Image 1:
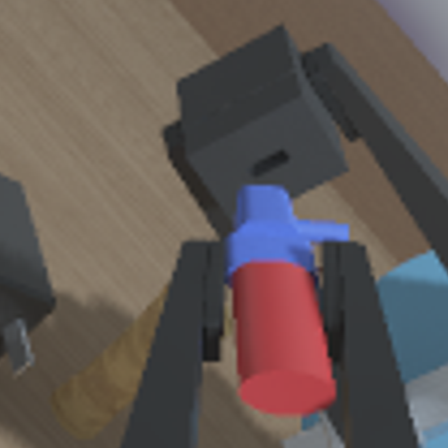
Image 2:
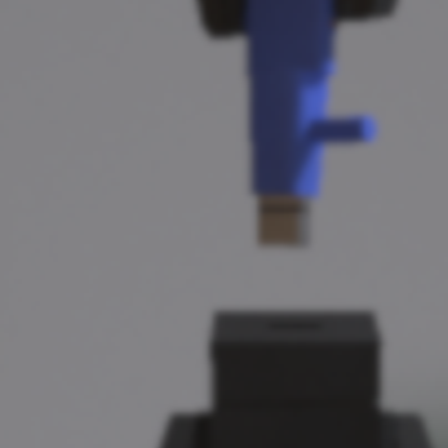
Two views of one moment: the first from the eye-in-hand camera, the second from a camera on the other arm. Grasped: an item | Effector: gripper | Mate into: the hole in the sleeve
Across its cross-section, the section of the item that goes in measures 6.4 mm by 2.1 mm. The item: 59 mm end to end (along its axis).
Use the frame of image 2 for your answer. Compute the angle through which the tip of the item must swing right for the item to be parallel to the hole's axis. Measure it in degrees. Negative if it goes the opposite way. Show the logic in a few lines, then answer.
Tip at [282, 246]
20 mm back along its center line: [289, 77]
If it were straight, that would be at [281, 76]
The difference has a component of 7.6 px right
At about 8.5 px/mm, that's 7.6 / 8.5 = 0.9 mm
Its tail end leans asin(0.9 / 20) = 3° that way, so its tip points left
=> 3
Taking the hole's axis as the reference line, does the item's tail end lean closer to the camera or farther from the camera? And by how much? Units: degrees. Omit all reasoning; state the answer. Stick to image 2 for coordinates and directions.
farther, 12 degrees
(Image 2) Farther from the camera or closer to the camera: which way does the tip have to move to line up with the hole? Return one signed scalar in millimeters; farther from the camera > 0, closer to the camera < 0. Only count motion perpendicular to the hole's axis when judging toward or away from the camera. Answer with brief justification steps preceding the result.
Image 2: tip at [282, 246], hole at [294, 325]
Image 1: tip at [259, 190], hole at [268, 164]
Let g be the gap along the axis, d the offset away from image 2's camera, and s the offset to the right in image 2
s ≈ -1.4 mm
In image 2 it looks 9.4 mm out along the axis: 0.97 g + 0.24 d = 9.4
In image 1 it looks 3.6 mm out along the axis: 0.55 g - 0.79 d - 0.25 s = 3.6
Solving: g = 9.1 mm, d = 2.2 mm
=> -2.2
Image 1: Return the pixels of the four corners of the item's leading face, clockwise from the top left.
[239, 182], [282, 186], [280, 199], [237, 195]
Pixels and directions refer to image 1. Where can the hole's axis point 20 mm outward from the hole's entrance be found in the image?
[285, 240]
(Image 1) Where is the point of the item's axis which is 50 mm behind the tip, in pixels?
[282, 354]
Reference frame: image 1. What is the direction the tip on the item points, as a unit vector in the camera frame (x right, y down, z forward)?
[-0.06, -0.43, 0.90]
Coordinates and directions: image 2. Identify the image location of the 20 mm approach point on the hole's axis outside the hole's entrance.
[294, 158]
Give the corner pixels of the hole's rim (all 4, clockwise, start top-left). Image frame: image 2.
[267, 323], [321, 322], [322, 327], [267, 327]
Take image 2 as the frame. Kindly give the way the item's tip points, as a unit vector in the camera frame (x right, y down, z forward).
[-0.04, 0.99, 0.11]
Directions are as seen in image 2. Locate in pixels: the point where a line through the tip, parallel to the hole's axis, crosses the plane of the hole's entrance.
[283, 320]
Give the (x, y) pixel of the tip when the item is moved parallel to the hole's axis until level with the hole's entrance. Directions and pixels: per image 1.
[253, 157]
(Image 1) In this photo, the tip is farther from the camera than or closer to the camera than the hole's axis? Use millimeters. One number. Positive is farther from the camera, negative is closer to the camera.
-1.8
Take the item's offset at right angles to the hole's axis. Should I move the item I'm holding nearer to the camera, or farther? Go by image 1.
I should move it farther.
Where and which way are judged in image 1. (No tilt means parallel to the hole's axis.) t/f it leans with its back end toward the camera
true
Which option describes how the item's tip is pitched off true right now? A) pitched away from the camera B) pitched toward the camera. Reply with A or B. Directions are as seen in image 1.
A
